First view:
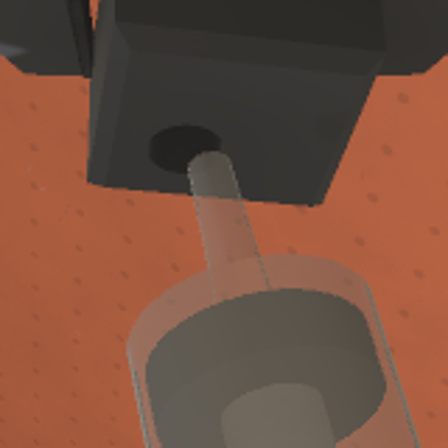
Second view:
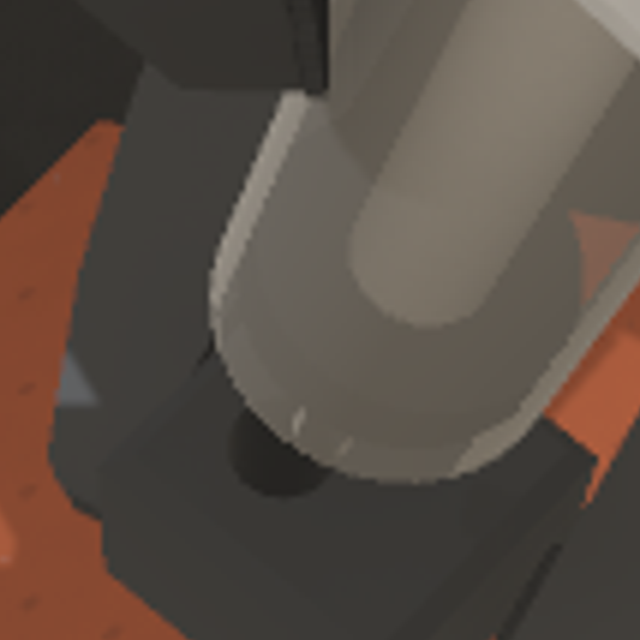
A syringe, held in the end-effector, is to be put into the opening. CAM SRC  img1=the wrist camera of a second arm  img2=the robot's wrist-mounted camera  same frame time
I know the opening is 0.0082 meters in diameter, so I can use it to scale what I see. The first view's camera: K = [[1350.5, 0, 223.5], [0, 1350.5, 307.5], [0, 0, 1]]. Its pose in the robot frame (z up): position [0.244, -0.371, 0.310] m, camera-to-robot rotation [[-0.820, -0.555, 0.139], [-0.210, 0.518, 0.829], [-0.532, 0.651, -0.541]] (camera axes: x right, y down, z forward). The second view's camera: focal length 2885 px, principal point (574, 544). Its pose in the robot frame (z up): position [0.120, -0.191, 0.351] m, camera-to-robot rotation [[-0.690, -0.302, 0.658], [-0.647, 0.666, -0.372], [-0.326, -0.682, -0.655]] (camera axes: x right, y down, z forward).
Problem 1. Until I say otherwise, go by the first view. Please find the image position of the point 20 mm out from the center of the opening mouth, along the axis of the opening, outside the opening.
(187, 311)
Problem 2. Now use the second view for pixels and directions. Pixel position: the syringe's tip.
(321, 431)
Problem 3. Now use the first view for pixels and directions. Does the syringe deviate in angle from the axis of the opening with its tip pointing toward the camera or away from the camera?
away
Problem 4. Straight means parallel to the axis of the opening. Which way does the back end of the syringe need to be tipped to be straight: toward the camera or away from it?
The back end needs to be tipped away from the camera.
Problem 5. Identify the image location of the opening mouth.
(185, 149)
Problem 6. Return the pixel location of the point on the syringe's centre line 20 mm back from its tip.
(249, 323)
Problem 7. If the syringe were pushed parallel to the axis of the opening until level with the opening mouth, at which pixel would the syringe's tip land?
(208, 142)
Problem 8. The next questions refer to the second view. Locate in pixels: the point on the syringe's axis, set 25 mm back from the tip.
(404, 288)
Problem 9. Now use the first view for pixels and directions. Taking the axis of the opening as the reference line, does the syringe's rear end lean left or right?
right
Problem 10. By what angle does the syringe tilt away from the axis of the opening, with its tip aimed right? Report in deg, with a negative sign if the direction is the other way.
-10
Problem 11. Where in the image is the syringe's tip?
(209, 166)
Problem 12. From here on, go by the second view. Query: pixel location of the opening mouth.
(282, 447)
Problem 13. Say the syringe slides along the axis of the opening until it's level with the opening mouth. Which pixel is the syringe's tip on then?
(320, 450)
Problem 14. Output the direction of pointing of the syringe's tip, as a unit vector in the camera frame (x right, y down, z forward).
[-0.29, 0.34, 0.90]
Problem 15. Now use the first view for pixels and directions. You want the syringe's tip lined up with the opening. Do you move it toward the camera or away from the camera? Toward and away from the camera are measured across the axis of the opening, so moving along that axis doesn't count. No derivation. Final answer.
away
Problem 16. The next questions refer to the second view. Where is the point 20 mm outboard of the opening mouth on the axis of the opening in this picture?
(291, 321)
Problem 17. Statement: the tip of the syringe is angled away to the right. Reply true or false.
false
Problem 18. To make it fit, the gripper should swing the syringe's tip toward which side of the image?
Right
